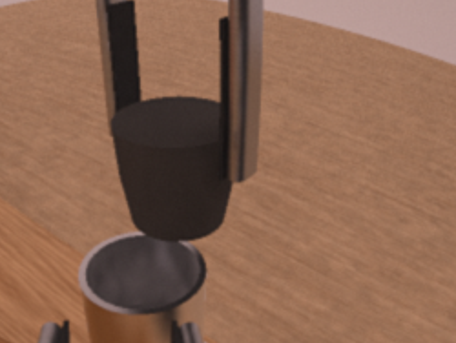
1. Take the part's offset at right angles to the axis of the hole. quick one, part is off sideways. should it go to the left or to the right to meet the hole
to the left
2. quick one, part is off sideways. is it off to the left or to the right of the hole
to the right
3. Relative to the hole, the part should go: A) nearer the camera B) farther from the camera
A
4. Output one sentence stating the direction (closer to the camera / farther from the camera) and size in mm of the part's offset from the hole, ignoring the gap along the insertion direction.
The part is 10.2 mm farther from the camera.
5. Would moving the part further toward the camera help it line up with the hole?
Yes
